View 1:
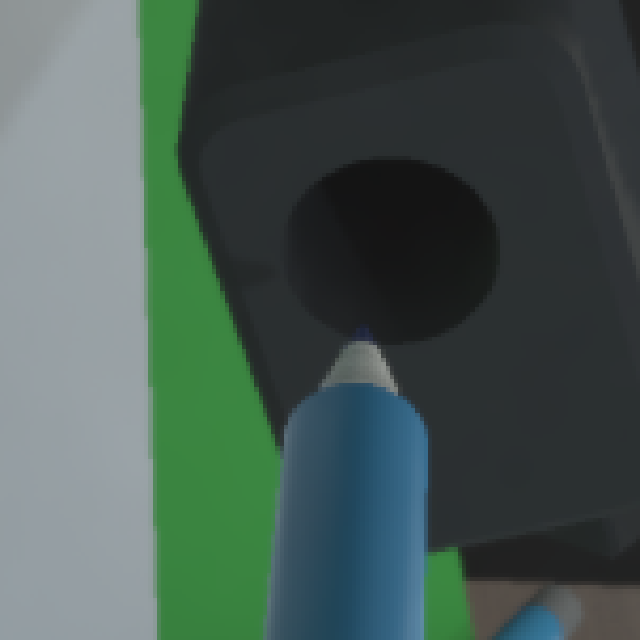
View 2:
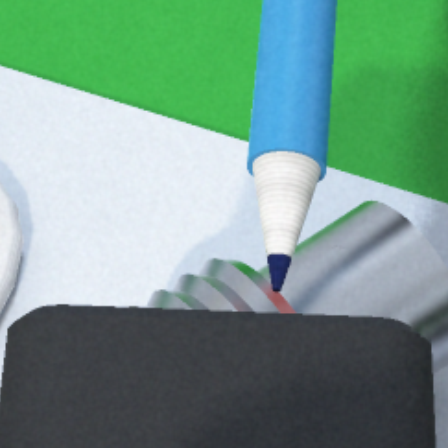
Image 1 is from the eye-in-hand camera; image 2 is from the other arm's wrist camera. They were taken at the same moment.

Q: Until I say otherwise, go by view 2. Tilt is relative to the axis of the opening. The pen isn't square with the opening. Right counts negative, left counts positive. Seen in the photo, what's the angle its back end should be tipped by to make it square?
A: 3.4°

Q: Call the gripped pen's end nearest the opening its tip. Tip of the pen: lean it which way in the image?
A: Right

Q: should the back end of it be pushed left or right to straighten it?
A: left

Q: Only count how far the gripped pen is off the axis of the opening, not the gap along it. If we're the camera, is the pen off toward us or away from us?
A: away from us

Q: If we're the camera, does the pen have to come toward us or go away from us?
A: toward us
